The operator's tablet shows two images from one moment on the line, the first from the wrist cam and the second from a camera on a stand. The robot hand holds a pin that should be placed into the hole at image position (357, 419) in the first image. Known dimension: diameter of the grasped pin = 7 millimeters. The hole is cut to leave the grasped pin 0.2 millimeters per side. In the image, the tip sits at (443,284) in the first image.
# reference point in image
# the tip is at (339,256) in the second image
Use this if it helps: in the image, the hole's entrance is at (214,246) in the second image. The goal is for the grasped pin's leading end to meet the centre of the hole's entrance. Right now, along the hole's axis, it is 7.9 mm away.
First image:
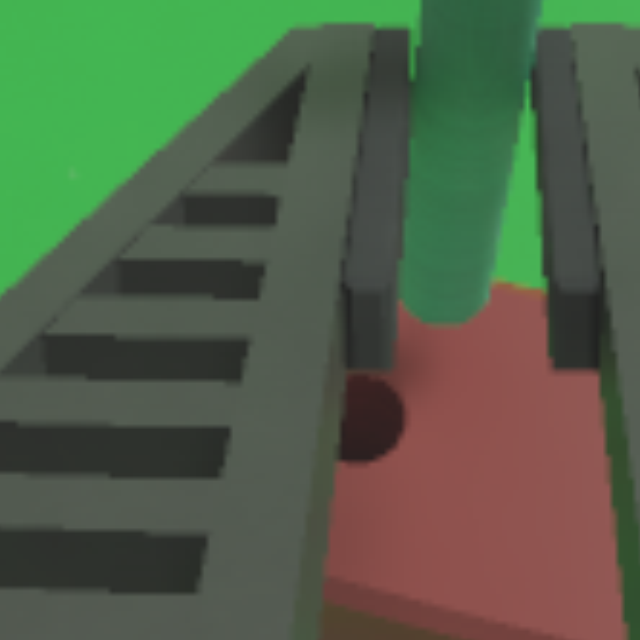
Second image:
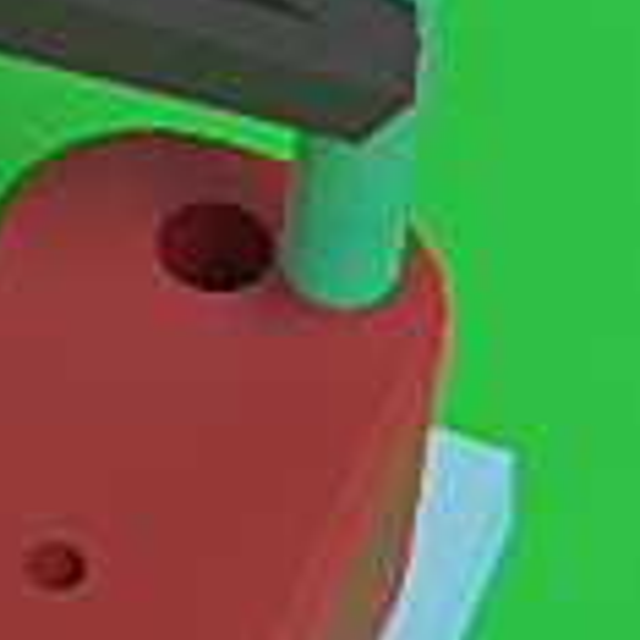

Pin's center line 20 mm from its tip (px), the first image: (462,141)
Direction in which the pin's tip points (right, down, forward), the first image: [-0.07, 0.57, 0.82]
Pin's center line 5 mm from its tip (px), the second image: (346,207)
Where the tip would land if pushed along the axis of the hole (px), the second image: (328,344)
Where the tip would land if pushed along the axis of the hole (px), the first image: (448,331)
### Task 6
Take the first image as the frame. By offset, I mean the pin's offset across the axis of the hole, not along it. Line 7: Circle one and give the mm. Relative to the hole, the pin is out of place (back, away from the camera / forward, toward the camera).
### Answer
Back, away from the camera, 6.1 mm
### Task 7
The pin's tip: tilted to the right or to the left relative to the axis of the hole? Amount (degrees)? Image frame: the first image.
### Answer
6° left
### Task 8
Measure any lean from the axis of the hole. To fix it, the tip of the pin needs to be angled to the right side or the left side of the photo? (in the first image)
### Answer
It needs to be angled to the right side.
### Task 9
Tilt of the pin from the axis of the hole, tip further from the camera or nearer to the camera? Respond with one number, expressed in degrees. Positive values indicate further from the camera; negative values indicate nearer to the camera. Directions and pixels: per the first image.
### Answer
1
